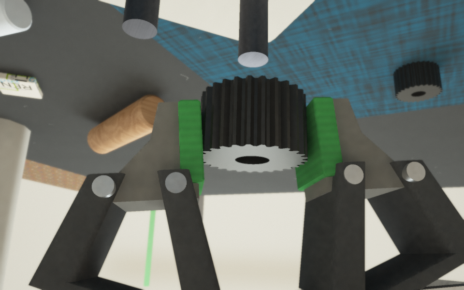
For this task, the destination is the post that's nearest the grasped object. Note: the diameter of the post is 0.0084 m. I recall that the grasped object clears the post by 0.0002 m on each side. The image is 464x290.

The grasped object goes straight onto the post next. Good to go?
Yes. It's lined up and straight, so push it straight on.
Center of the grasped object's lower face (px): (253, 99)
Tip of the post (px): (253, 59)
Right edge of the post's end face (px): (268, 59)
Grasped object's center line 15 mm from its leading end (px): (252, 153)
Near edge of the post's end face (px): (253, 51)
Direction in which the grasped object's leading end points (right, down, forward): [0.03, -0.96, 0.29]
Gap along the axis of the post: 11.9 mm
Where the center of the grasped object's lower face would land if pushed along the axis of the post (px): (253, 59)
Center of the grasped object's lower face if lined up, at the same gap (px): (252, 99)
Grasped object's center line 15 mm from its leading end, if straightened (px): (252, 153)
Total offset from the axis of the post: 0.2 mm
